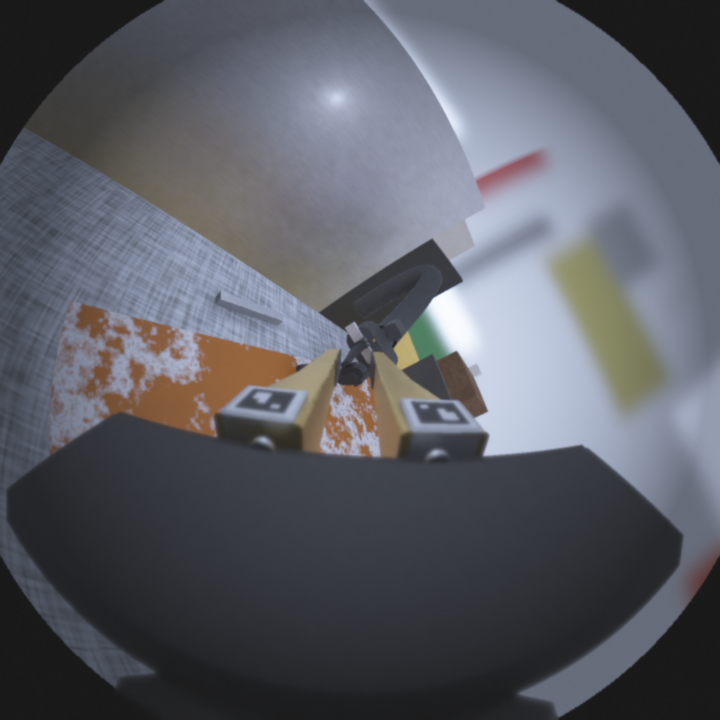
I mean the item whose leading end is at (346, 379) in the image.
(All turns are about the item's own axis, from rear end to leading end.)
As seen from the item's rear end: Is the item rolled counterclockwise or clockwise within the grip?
counterclockwise

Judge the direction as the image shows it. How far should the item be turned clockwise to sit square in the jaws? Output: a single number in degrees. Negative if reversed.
-15

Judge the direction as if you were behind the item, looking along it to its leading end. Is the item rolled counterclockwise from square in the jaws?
yes
